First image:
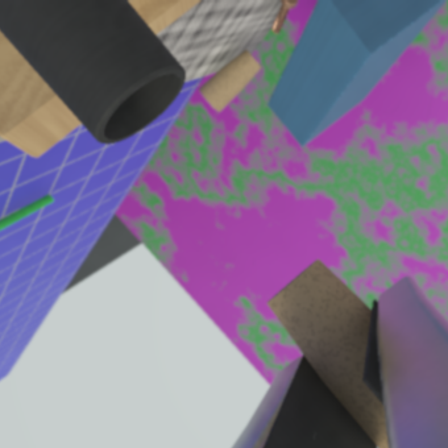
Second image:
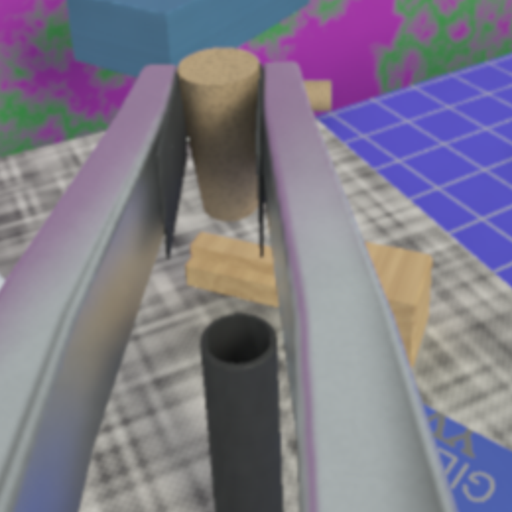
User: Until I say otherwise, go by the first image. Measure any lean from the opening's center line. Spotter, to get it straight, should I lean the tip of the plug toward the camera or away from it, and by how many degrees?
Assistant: Toward the camera, 2°
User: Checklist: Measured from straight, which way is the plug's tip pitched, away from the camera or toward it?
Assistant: The tip is pitched 2° away from the camera.
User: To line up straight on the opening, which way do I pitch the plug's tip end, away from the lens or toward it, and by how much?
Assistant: Toward the lens, 2°
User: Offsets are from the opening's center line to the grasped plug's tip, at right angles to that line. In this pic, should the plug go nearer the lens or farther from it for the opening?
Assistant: Nearer
